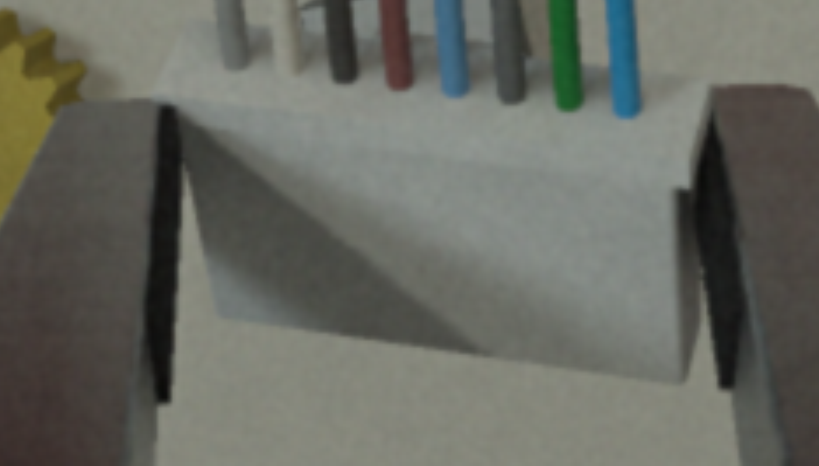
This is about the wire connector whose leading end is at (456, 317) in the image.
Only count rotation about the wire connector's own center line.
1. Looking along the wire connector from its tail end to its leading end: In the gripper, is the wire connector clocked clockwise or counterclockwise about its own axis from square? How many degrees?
17 degrees clockwise

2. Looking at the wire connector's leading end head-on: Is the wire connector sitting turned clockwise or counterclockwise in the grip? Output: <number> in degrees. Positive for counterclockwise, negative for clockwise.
17

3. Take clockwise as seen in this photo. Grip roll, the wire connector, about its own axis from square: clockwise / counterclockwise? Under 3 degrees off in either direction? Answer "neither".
clockwise
